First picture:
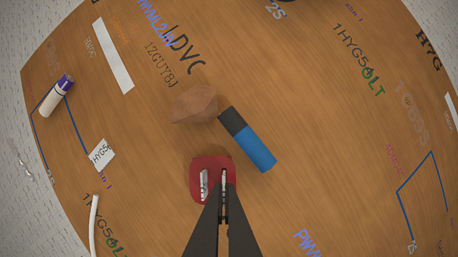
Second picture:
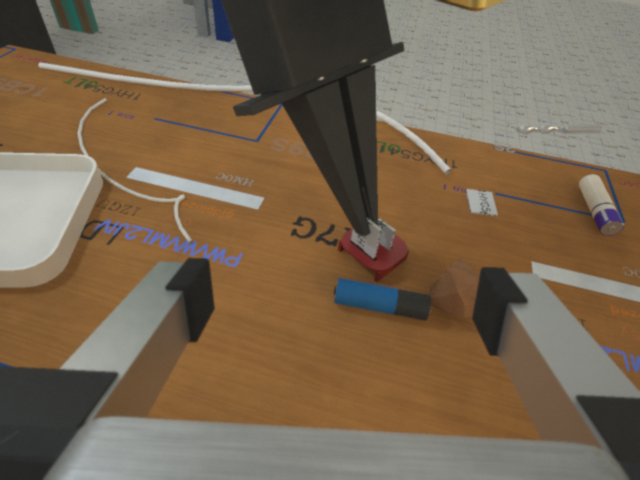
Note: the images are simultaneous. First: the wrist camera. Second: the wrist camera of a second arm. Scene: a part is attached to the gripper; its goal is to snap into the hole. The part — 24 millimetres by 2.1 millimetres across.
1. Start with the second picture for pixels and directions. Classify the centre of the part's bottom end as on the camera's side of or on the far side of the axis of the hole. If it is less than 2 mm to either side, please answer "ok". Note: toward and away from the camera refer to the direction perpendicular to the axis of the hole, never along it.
ok
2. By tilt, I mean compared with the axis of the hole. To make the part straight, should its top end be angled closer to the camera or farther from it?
It should be angled farther from the camera.
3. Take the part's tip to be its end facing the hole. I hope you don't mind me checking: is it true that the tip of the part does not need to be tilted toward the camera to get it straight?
No
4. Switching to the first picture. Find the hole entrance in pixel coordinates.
(224, 182)
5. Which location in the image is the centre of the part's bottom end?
(224, 183)
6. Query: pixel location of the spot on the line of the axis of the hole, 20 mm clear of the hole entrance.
(222, 187)
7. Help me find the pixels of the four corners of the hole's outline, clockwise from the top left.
(221, 168), (226, 168), (227, 196), (222, 196)
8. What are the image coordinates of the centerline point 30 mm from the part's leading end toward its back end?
(223, 190)
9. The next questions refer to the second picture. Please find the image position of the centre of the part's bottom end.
(362, 248)
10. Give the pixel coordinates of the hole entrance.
(363, 249)
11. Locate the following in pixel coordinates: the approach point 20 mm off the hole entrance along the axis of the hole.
(368, 231)
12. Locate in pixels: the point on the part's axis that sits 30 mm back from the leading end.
(368, 222)
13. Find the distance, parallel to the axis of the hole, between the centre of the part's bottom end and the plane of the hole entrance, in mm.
0.4 mm
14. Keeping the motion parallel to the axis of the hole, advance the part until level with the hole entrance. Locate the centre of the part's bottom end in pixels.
(362, 249)
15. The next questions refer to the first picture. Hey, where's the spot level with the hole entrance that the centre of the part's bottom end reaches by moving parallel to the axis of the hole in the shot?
(224, 183)
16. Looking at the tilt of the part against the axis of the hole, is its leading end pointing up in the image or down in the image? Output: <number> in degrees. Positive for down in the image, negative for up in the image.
+1
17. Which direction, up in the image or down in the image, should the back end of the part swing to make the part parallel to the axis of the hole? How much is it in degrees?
Down, 1 degree
